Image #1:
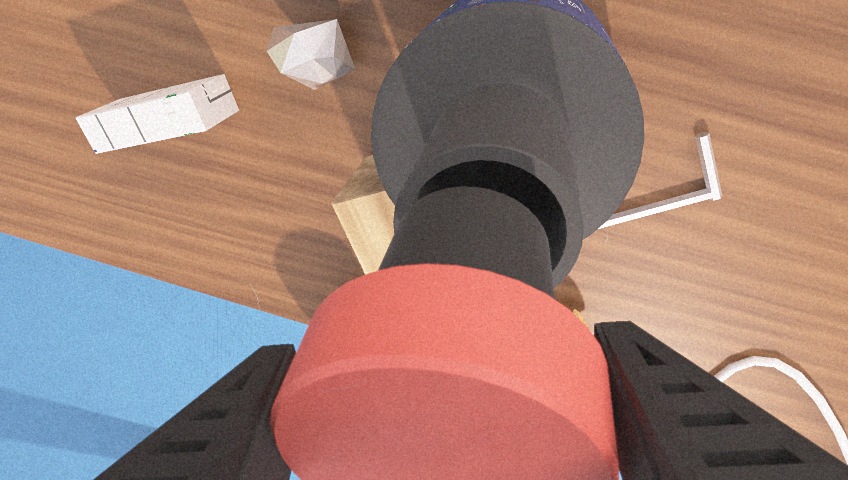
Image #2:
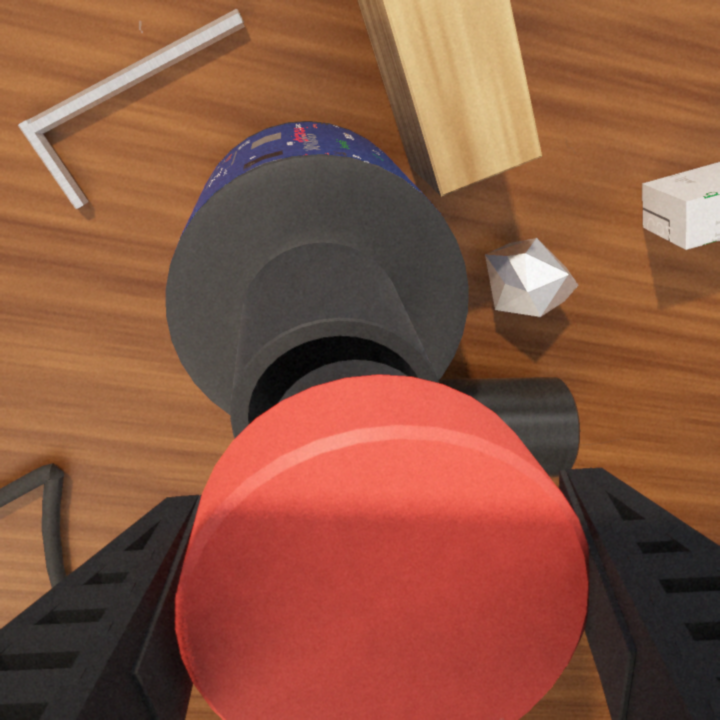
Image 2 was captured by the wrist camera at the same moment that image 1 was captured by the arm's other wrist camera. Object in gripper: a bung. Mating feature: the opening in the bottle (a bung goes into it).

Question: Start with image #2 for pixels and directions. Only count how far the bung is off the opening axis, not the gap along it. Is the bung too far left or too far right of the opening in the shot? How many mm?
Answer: Right, 2.0 mm
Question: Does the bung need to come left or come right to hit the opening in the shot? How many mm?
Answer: Left, 2.0 mm
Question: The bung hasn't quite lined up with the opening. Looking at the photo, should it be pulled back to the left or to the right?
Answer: It should be pulled back to the left.
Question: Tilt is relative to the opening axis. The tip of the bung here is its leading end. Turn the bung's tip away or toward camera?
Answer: toward
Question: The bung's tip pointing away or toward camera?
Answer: away
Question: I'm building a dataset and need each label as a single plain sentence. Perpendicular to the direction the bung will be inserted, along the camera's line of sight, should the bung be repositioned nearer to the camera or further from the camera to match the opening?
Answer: It should be repositioned nearer to the camera.
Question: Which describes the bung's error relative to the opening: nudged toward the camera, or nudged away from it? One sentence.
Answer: It's nudged away from the camera.
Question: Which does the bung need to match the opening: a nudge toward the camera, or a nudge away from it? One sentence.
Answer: It needs a nudge toward the camera.
